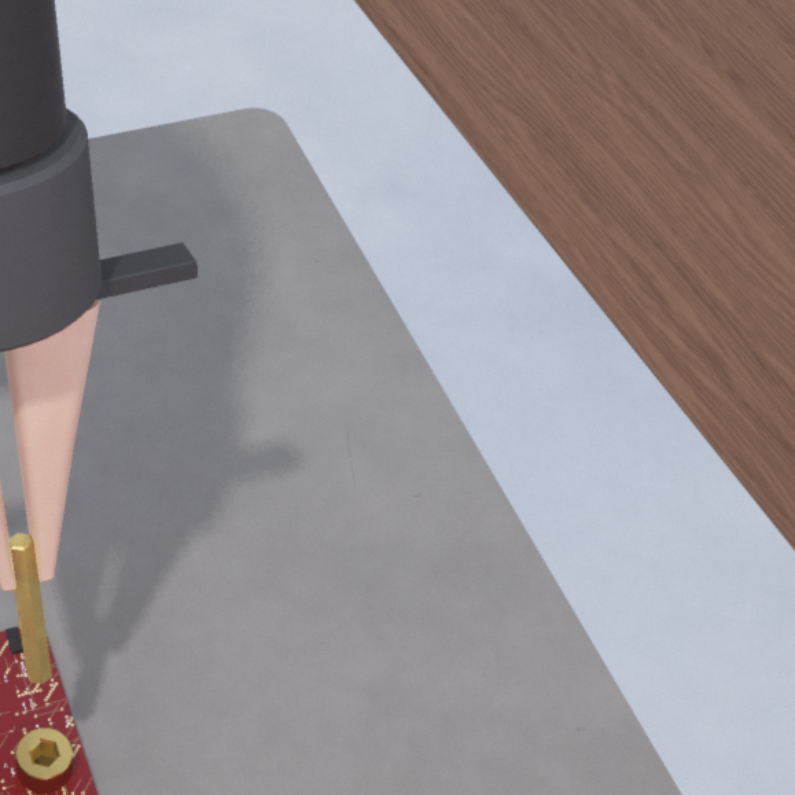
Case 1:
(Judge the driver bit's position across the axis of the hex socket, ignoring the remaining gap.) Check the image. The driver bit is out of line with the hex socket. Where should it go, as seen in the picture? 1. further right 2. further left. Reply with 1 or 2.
1

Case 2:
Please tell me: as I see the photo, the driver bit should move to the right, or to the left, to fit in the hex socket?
To the right

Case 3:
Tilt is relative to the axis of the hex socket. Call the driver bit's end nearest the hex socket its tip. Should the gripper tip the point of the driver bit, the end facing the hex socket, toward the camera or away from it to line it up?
Away from it

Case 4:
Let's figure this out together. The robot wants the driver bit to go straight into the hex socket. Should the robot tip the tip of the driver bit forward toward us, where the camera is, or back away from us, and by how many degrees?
Back away from us, 16 degrees.

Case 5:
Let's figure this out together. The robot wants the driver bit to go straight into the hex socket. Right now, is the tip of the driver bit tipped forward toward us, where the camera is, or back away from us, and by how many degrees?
Forward toward us, 16 degrees.

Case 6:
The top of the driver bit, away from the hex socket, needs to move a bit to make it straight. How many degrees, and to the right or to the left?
5° to the right

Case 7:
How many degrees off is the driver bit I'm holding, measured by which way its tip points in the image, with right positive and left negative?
5°

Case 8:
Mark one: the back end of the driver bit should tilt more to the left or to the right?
right

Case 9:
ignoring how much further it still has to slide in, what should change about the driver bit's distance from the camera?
make it closer

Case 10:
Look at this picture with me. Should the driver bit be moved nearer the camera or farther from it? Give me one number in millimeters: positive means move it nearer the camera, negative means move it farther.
+3.0 mm

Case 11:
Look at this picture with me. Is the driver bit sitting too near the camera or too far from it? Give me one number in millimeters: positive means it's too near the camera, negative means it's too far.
-3.0 mm
